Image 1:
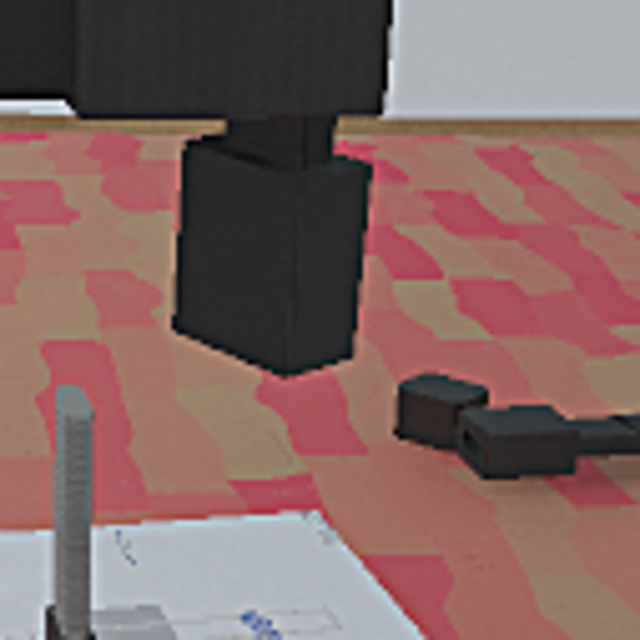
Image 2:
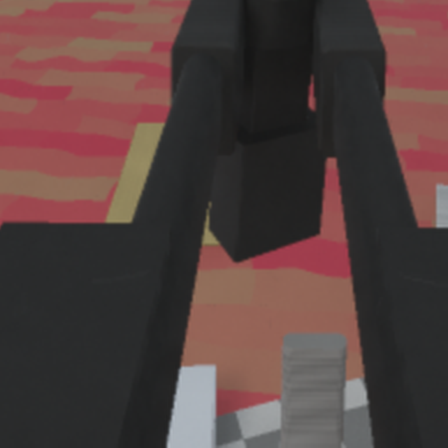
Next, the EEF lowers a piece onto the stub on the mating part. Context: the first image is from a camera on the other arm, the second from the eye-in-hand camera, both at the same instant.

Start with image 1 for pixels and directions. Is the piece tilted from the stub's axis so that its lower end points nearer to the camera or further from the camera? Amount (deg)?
further, 3°
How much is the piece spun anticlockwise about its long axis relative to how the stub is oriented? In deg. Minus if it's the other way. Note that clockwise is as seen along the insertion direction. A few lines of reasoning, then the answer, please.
Across its lower end, its midline runs from (204, 321) to (321, 369)
Matched to the stub, that would run from (242, 316) to (282, 375)
So it's rolled about 32° anticlockwise
Answer: +32
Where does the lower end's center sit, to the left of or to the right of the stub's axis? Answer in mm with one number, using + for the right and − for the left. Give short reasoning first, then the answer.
Lower end at (261, 344), stub at (74, 401)
Gap along the axis ≈ 3.1 mm
Pushed straight on, it lands at (260, 368)
Its miss has a component of 184.4 px to the right
Scale that way ≈ 8.35 px/mm
Offset = 184.4 / 8.35 = 22.1 mm
Answer: +22.1
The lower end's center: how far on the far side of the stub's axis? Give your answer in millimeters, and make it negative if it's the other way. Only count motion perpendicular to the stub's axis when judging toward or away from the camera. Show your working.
Image 1: lower end at (261, 344), stub at (74, 401)
Image 2: lower end at (264, 231), stub at (314, 340)
Let g be the gap along the axis, d the offset away from image 1's camera, and s the offset to the right in image 1
s ≈ 22.1 mm
In image 1 it looks 7.4 mm out along the axis: 0.94 g + 0.34 d - 0.02 s = 7.4
In image 2 it looks -11.1 mm across the axis (right is positive): -0.99 d + 0.14 s = -11.1
Solving: g = 3.2 mm, d = 14.3 mm
Answer: +14.3
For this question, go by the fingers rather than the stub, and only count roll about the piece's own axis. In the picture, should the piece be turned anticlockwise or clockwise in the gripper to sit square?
clockwise
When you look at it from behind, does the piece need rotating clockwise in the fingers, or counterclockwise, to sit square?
clockwise
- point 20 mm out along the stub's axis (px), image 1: (78, 236)
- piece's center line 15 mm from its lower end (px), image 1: (271, 228)
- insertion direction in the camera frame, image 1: [-0.03, 0.93, 0.36]
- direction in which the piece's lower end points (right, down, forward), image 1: [-0.05, 0.91, 0.41]
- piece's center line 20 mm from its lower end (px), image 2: (271, 141)
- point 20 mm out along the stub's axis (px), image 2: (318, 236)
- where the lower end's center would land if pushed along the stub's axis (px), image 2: (264, 245)
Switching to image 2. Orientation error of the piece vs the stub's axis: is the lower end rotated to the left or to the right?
left
